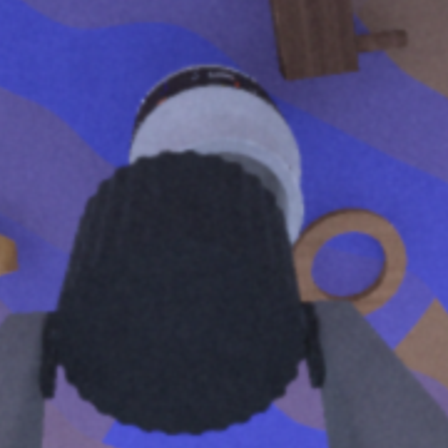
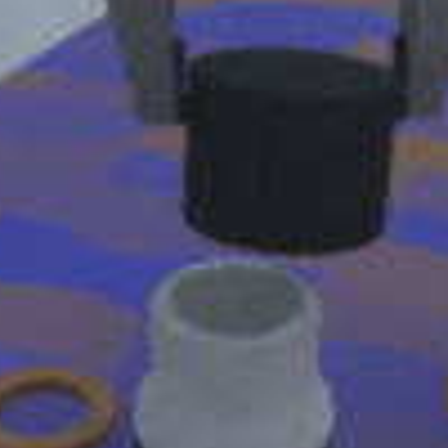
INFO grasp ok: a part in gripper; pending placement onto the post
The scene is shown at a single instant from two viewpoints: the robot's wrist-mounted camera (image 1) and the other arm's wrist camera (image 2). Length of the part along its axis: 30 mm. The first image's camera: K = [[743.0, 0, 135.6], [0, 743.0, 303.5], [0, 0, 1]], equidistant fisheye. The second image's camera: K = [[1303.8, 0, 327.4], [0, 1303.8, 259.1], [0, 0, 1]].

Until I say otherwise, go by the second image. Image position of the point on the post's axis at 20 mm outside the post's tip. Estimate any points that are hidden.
(237, 210)
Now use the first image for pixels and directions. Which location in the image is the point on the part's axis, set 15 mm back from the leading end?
(181, 292)
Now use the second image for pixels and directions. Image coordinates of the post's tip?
(235, 298)
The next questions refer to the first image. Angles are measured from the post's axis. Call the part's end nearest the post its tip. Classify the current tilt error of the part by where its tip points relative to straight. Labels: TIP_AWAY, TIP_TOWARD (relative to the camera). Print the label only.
TIP_TOWARD
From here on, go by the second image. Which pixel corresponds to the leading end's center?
(284, 219)
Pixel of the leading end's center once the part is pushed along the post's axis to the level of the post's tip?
(281, 301)
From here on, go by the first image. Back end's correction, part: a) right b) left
a
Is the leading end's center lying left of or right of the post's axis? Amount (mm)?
9 mm left
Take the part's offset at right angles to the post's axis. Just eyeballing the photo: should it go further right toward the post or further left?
It should go further right.
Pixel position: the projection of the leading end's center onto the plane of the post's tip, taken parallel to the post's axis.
(180, 208)
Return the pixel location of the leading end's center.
(183, 245)
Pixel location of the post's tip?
(223, 215)
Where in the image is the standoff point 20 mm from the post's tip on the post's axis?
(232, 256)
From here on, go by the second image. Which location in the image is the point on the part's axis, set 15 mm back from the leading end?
(289, 146)
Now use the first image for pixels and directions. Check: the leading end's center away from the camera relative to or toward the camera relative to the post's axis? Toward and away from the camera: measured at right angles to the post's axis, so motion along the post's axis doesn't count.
Toward
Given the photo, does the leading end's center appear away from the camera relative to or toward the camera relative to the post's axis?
Toward
